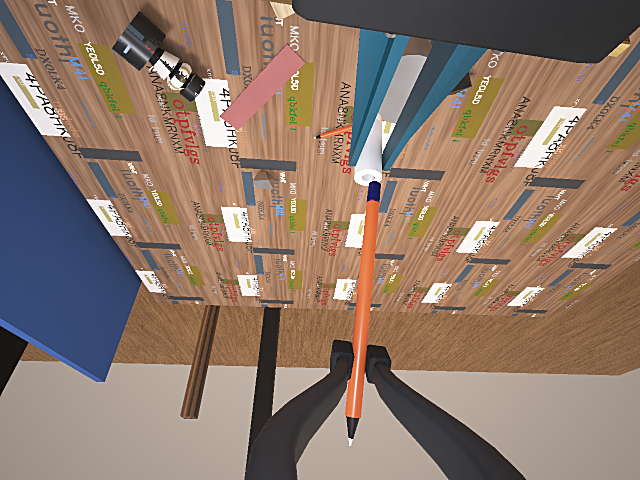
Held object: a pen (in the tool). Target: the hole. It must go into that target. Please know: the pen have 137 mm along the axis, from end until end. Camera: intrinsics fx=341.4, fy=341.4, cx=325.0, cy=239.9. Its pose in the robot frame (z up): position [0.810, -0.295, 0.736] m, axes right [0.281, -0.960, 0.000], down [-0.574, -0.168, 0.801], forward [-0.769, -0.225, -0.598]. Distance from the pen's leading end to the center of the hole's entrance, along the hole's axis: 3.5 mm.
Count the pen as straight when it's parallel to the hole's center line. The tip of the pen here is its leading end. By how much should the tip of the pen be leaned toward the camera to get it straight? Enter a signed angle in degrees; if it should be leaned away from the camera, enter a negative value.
-2°

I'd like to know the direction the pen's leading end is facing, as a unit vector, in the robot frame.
[0.29, -0.06, -0.96]

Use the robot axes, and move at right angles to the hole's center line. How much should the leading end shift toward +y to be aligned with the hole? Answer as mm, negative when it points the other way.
4.0

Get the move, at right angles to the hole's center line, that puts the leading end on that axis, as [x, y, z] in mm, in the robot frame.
[-0.8, 4.0, -0.2]

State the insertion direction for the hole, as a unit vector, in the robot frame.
[0.22, 0.00, -0.98]

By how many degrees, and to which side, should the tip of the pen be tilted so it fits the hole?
4° to the left
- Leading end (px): (374, 183)
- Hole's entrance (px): (368, 177)
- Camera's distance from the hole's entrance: 21.0 cm
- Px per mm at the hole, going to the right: 1.7
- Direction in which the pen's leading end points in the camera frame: [0.13, -0.92, 0.36]
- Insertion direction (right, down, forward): [0.06, -0.91, 0.41]
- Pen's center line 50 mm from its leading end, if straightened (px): (374, 261)
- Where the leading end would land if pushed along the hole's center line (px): (374, 178)
